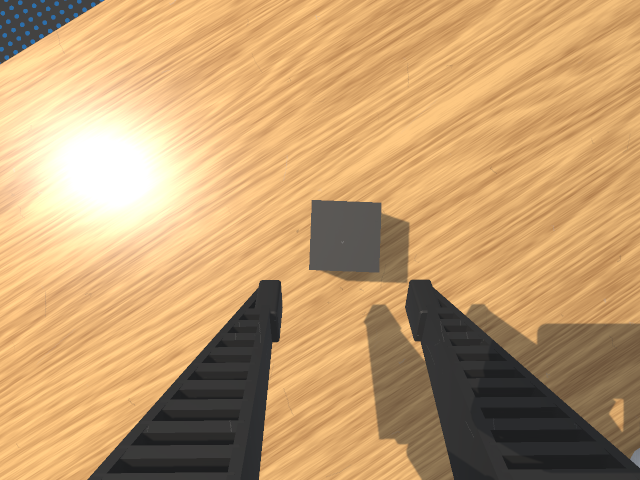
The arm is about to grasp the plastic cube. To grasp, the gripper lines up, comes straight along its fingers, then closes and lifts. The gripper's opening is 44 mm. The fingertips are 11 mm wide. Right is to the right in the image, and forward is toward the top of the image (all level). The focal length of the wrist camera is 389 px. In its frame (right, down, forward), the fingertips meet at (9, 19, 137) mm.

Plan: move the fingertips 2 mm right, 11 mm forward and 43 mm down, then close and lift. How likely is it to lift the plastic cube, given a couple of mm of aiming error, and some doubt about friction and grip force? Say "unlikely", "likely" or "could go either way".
could go either way
